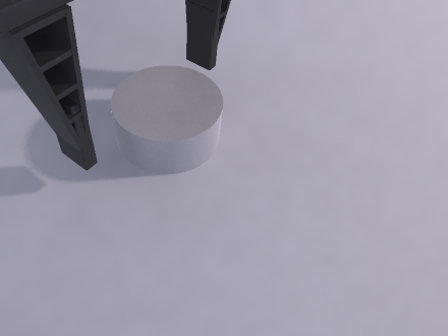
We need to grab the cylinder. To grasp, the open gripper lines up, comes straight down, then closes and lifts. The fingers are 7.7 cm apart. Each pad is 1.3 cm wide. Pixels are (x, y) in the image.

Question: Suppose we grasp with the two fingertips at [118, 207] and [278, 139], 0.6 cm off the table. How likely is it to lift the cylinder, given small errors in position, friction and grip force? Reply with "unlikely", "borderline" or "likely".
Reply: unlikely
